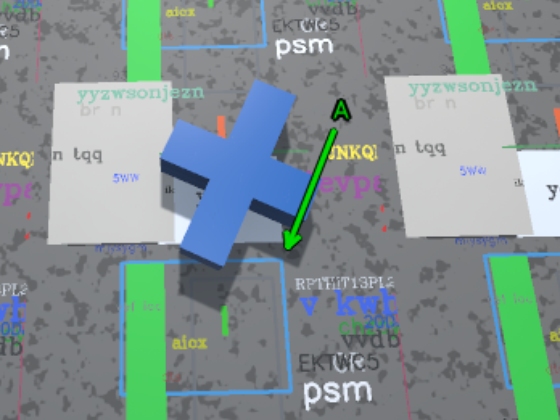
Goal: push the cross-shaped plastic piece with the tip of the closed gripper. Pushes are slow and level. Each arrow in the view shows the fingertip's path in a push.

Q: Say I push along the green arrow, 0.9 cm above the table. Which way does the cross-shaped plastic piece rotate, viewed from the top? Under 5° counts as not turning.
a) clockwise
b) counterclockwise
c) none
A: a
